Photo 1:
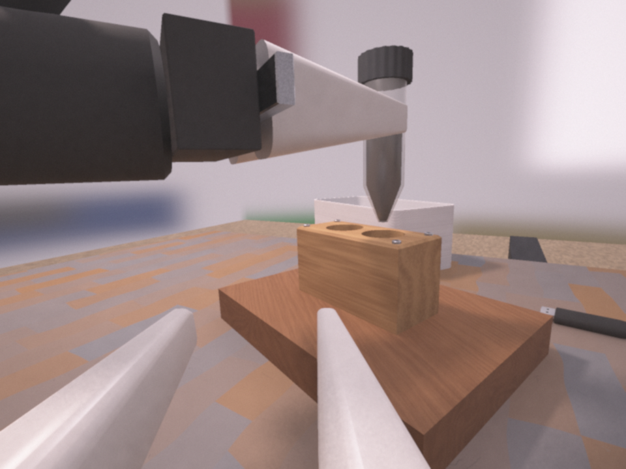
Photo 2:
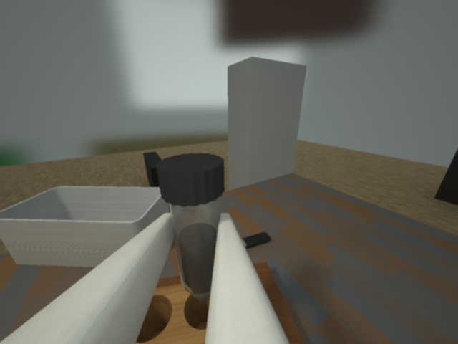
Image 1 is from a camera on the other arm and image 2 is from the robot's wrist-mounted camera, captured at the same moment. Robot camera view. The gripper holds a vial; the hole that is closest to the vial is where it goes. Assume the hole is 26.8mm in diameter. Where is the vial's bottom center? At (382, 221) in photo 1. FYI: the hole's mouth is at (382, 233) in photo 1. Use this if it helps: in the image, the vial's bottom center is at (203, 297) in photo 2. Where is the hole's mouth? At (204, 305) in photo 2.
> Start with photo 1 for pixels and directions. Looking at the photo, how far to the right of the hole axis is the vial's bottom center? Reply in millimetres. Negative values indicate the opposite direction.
0.0

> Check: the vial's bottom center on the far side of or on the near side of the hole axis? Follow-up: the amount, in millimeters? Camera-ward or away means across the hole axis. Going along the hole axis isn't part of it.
0.1 mm to the far side

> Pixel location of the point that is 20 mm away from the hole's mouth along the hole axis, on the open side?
(383, 201)

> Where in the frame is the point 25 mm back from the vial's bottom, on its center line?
(383, 180)

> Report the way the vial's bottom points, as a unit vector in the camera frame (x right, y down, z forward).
[0.03, 0.98, 0.19]

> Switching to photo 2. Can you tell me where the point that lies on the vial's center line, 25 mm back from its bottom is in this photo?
(201, 270)

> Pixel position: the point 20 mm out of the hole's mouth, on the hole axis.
(202, 284)

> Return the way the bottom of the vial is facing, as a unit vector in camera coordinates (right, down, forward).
[0.01, 0.93, 0.36]

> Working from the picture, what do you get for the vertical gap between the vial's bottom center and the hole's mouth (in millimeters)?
7.7

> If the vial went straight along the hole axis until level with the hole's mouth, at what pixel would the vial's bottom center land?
(204, 305)

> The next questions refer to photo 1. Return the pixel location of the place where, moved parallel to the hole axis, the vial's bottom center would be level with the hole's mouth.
(382, 233)
